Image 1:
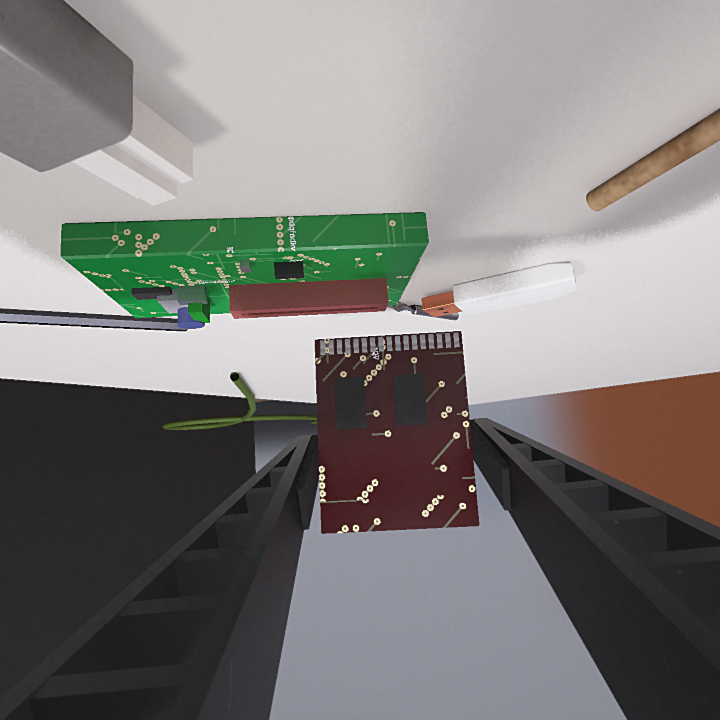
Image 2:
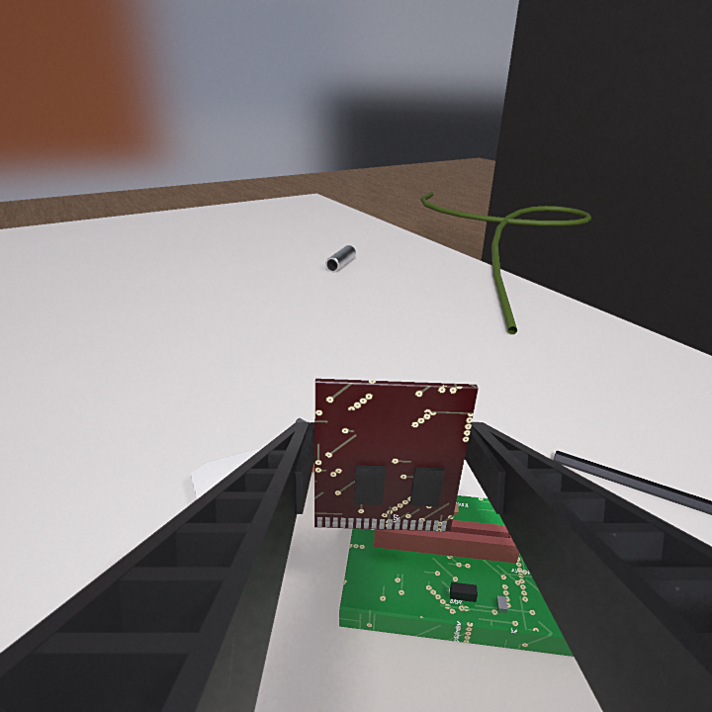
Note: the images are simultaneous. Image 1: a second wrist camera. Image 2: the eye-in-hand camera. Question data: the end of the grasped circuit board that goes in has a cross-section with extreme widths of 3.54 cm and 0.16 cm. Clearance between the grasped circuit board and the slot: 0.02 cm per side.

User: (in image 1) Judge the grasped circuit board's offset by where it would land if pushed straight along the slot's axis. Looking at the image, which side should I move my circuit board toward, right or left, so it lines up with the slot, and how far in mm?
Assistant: Left, 18.9 mm
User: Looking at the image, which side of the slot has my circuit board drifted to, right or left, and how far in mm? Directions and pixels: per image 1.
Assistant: Right, 18.9 mm
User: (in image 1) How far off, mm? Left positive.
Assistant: -18.9 mm
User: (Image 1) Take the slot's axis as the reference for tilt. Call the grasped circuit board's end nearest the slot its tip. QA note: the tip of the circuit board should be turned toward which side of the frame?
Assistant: Left
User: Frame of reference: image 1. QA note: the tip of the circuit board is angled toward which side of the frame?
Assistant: Right
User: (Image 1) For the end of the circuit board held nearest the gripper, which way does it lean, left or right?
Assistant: left
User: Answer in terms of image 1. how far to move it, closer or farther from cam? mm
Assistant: farther, 10.0 mm
